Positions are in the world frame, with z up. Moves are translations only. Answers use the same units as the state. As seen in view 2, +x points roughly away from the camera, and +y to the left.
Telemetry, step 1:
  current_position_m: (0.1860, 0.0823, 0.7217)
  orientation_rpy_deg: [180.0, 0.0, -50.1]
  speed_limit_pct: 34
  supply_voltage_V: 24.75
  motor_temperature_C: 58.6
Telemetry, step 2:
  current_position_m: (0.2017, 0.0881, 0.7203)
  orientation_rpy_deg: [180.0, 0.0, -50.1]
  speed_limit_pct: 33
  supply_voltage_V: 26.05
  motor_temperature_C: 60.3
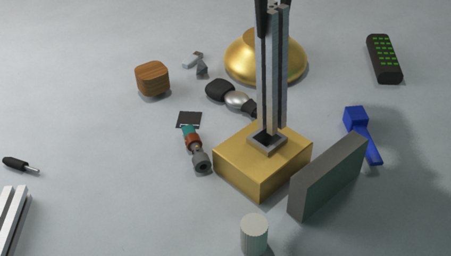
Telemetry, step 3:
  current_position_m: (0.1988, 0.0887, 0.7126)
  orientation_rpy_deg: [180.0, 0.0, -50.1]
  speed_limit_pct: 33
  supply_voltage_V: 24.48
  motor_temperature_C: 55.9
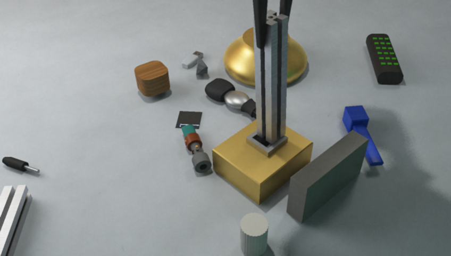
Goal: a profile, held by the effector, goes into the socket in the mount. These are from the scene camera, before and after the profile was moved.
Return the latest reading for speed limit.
33%

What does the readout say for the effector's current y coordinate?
0.0887

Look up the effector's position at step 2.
(0.2017, 0.0881, 0.7203)
